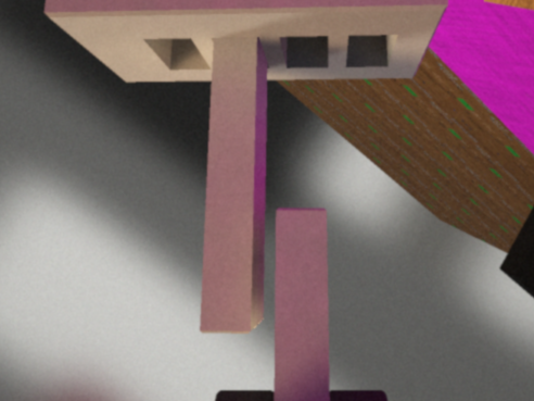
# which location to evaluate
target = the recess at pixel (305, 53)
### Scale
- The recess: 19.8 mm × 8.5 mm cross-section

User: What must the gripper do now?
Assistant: Twist the held workpiece 3 deg counterclockwise, as seen from its rear end. Shift the held workpiece 0.0010 m right and 0.0044 m farther from the camera. Then slide it straight in.

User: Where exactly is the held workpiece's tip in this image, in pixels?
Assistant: [300, 211]

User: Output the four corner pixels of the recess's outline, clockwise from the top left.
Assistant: [279, 36], [328, 35], [328, 67], [286, 68]

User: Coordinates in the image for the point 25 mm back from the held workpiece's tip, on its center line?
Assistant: [301, 384]

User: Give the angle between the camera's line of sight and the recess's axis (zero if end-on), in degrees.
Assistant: 73 deg

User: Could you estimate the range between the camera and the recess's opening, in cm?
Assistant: 11.8 cm

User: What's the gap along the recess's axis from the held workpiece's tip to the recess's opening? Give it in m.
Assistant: 0.0287 m

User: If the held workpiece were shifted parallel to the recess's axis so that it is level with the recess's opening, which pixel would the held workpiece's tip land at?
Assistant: [300, 46]
